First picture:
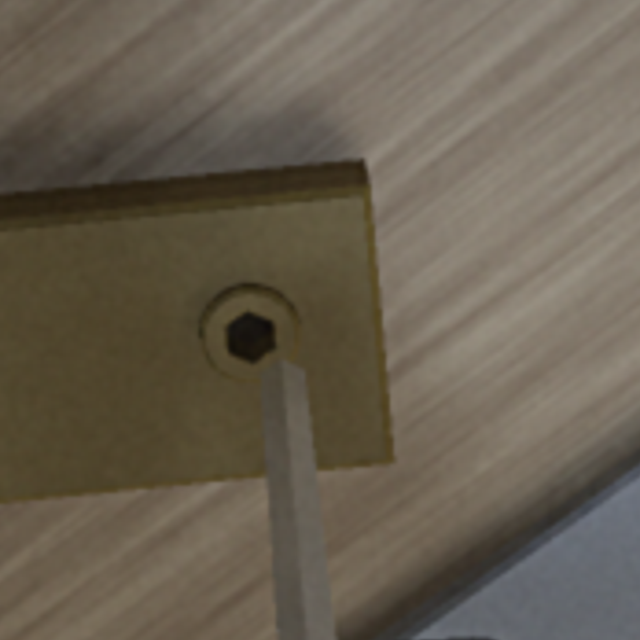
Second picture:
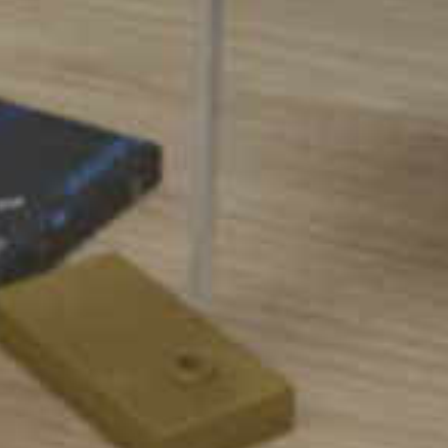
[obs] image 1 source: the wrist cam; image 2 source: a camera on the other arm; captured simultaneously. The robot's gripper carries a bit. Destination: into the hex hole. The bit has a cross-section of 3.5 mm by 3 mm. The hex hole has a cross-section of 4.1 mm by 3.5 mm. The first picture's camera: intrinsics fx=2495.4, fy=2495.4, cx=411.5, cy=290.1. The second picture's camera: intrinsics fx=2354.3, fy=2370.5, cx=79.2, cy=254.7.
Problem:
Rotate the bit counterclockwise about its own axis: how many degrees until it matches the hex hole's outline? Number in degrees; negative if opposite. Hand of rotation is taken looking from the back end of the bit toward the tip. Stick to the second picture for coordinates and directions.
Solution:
2
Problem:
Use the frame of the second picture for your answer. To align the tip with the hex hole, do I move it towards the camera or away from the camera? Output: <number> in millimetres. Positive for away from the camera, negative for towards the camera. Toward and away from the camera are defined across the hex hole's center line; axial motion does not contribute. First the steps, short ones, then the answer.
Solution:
The second picture: tip at (202, 299), hex hole at (190, 361)
The first picture: tip at (282, 382), hex hole at (250, 337)
Let g be the gap along the axis, d the offset away from the second picture's camera, and s the offset to the right in the second picture
s ≈ 1.3 mm
In the second picture it looks 8.0 mm out along the axis: 0.84 g + 0.54 d = 8.0
In the first picture it looks 2.1 mm across the axis (right is positive): -0.84 d + 0.54 s = 2.1
Solving: g = 10.6 mm, d = -1.7 mm
=> 1.7
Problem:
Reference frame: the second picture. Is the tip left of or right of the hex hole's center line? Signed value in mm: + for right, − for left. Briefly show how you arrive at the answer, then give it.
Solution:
Tip at (202, 299), hex hole at (190, 361)
Gap along the axis ≈ 10.6 mm
Pushed straight in, it lands at (200, 368)
Its miss has a component of 10.2 px right
Scale that way ≈ 7.62 px/mm
Offset = 10.2 / 7.62 = 1.3 mm
=> 1.3
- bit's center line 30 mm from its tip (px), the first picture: (298, 558)
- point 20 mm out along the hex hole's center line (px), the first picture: (254, 436)
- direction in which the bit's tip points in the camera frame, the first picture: [-0.08, -0.30, 0.95]
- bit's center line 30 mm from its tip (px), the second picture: (207, 89)
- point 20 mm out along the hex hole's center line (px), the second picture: (193, 229)
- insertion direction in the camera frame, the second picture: [0.01, 0.86, 0.51]
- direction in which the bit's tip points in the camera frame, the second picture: [0.00, 0.86, 0.51]
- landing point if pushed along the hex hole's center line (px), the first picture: (279, 333)
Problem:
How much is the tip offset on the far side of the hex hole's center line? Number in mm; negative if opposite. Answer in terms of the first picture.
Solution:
-0.2
